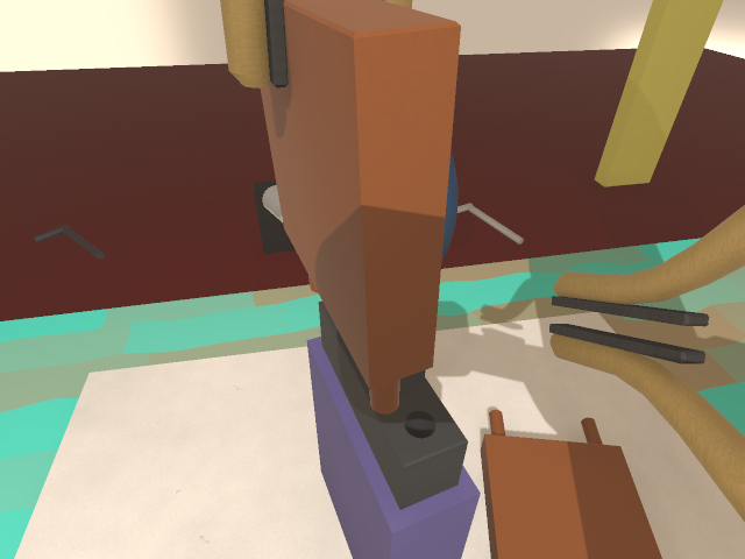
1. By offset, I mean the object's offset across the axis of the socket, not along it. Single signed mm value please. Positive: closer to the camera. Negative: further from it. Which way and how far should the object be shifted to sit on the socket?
-2

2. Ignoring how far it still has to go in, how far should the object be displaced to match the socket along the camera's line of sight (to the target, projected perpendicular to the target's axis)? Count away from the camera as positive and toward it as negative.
+2 mm

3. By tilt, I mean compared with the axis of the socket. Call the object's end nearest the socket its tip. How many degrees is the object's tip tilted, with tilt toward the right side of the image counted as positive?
2°

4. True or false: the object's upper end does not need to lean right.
false

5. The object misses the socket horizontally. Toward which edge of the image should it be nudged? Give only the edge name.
right

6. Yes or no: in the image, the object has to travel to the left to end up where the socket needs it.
No
